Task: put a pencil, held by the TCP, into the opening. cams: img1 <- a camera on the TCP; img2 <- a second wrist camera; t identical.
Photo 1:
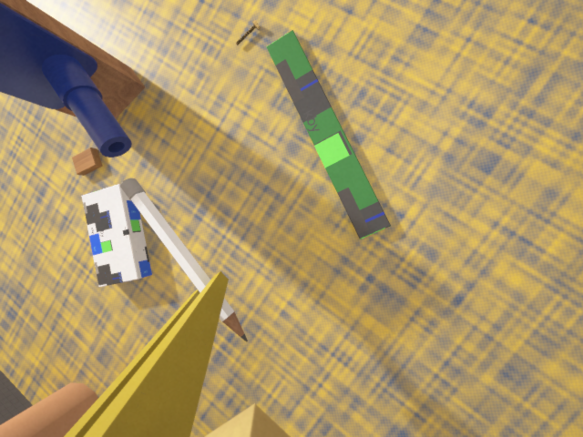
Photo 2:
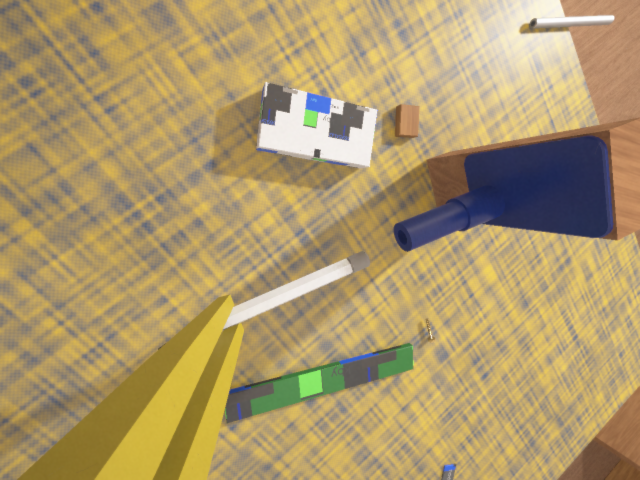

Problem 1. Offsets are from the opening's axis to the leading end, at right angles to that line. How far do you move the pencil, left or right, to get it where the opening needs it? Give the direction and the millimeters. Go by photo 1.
6.4 mm right
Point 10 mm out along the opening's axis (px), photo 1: [124, 158]
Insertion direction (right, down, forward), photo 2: [0.91, -0.34, 0.24]
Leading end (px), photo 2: [366, 258]
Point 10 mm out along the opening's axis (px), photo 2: [389, 242]
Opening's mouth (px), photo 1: [116, 147]
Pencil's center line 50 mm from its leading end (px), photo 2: [287, 292]
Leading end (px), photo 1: [127, 182]
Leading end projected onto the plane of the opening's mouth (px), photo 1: [101, 143]
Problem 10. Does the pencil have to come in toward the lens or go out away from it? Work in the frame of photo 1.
out
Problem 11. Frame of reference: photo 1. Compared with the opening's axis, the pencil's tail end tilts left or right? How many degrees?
Right, 2°
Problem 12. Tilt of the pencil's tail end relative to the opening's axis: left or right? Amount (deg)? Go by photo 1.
Right, 2°
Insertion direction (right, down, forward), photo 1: [-0.61, -0.78, 0.14]
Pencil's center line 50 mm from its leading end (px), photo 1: [174, 245]
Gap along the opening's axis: 32.0 mm
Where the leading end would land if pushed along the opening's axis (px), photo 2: [412, 239]
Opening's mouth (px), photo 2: [402, 237]
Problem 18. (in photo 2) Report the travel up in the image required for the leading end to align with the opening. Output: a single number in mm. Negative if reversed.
3.3
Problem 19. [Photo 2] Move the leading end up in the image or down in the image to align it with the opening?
Up
